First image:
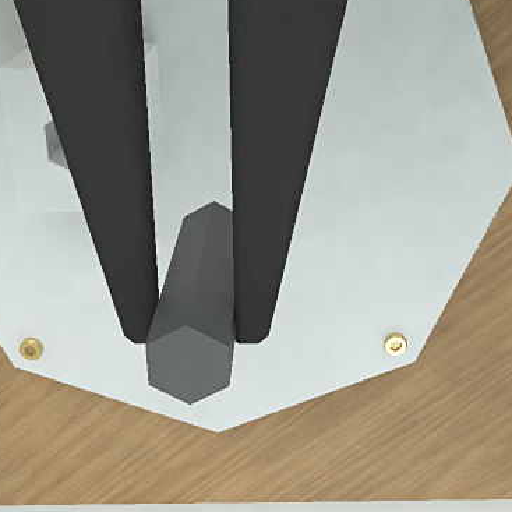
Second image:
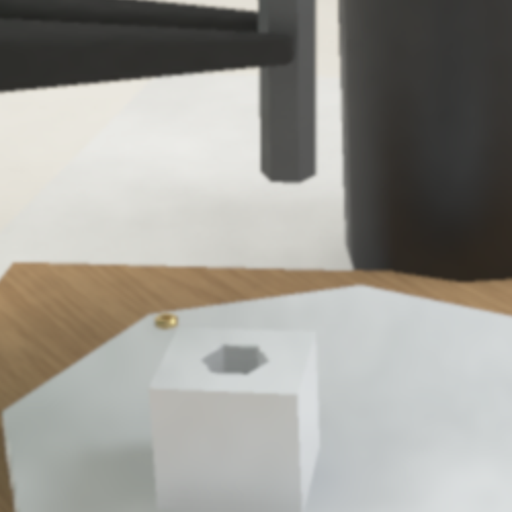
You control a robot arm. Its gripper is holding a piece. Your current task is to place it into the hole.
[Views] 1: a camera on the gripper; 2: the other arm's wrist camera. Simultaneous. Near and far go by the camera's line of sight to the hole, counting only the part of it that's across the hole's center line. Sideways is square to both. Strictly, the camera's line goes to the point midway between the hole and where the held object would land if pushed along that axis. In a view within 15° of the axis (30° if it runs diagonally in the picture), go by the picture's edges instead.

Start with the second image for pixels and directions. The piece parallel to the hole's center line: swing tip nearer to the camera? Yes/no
yes
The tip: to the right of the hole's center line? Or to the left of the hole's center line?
right
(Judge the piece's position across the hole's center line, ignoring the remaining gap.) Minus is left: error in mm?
12.1 mm
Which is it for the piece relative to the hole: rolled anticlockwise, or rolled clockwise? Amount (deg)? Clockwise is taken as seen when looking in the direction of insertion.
clockwise, 1 deg
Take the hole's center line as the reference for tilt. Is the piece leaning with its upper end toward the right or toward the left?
Its upper end is leaning toward the right.
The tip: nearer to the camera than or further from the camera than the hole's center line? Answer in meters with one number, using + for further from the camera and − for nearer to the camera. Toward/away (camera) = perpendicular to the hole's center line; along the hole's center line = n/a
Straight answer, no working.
0.0253
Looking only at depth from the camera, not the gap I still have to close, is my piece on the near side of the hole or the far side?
It's on the far side.
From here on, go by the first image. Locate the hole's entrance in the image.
[76, 142]
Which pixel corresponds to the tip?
[215, 233]
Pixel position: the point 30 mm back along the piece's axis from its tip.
[195, 329]
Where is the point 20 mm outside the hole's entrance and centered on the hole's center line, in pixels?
[51, 177]
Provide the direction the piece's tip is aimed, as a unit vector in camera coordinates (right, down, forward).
[0.03, -0.47, 0.88]
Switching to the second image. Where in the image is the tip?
[288, 173]
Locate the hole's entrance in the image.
[234, 359]
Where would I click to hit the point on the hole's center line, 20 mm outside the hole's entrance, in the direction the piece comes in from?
[229, 261]
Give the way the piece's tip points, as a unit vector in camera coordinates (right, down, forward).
[0.02, 0.95, 0.32]
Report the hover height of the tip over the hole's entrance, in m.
0.0275 m
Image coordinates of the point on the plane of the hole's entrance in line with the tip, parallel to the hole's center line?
[293, 299]
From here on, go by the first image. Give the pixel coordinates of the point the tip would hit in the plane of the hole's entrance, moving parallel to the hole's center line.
[223, 178]
